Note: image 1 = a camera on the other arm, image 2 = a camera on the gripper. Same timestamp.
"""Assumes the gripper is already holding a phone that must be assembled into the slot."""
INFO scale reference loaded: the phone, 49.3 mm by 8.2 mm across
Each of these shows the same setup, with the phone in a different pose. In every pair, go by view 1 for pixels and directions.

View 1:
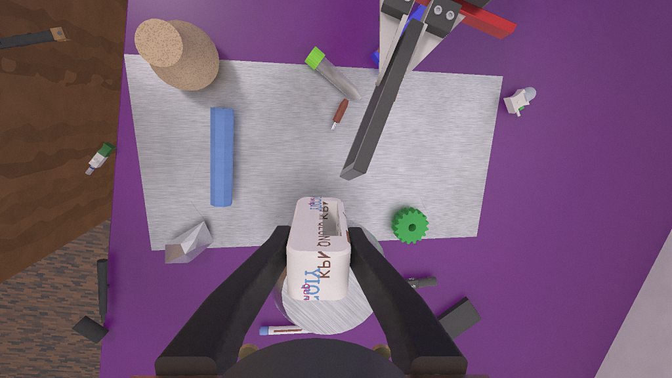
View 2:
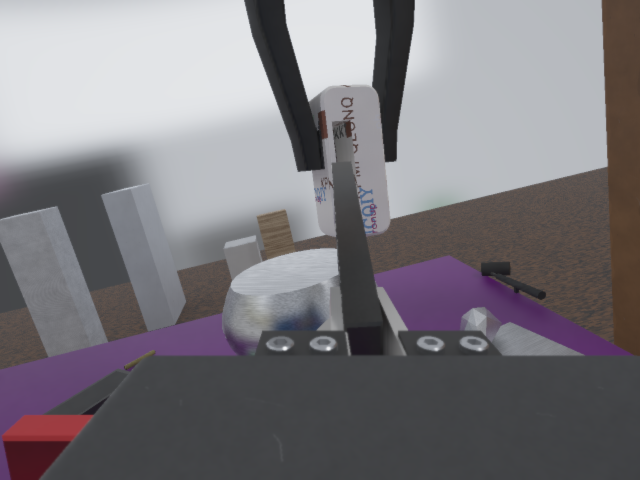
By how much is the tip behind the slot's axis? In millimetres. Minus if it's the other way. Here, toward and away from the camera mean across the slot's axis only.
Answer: 19.5
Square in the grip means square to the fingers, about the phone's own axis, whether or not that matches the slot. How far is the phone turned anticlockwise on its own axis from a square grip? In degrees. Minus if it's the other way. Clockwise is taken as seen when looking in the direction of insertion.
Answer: 4
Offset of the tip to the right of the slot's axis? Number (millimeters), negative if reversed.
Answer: 11.1
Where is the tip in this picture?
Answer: (350, 175)
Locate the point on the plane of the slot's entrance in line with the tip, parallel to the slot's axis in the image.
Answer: (348, 205)
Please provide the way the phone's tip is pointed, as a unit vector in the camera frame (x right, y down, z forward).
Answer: [-0.37, 0.92, -0.10]

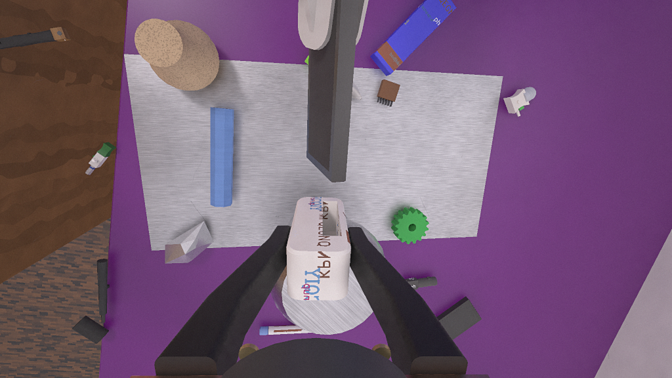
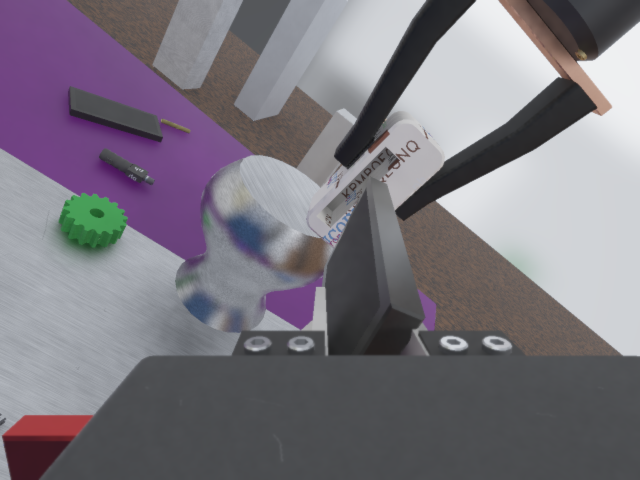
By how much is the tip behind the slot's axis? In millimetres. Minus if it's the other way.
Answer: 6.5
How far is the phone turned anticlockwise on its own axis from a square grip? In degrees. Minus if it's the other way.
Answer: -24
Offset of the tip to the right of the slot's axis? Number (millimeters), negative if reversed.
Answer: -5.4
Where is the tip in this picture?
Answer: (323, 168)
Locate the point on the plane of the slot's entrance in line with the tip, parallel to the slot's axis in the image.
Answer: (322, 211)
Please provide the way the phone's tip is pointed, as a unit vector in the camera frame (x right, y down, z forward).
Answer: [-0.06, 0.93, 0.36]

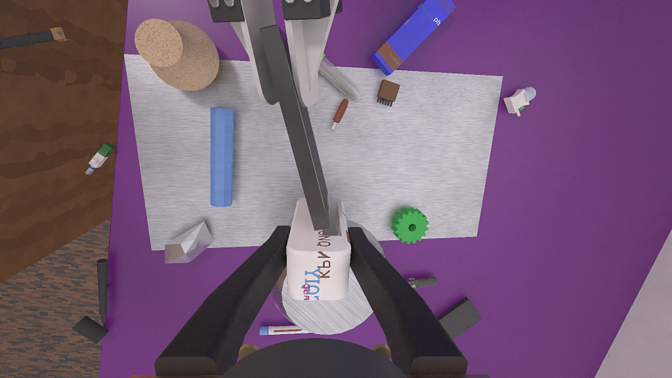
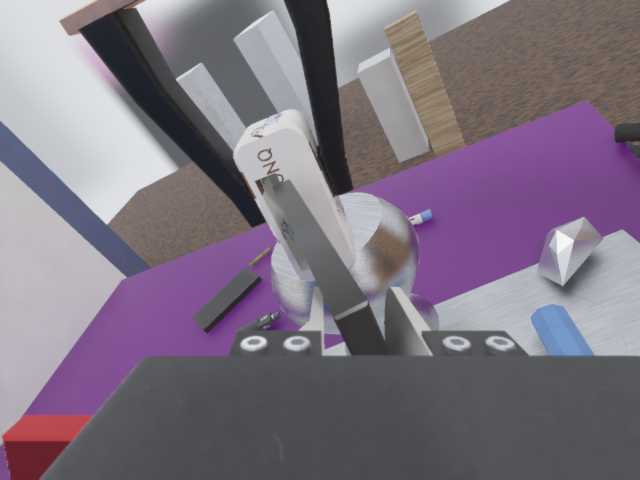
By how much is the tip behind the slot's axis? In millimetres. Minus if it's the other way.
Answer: 3.5
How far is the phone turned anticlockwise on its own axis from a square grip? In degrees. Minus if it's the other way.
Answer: 22
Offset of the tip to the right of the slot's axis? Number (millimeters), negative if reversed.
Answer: -5.2
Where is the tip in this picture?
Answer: (322, 211)
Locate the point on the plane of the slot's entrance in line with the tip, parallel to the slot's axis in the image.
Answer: (322, 213)
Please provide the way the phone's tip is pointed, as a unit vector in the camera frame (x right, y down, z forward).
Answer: [0.21, 0.92, 0.34]
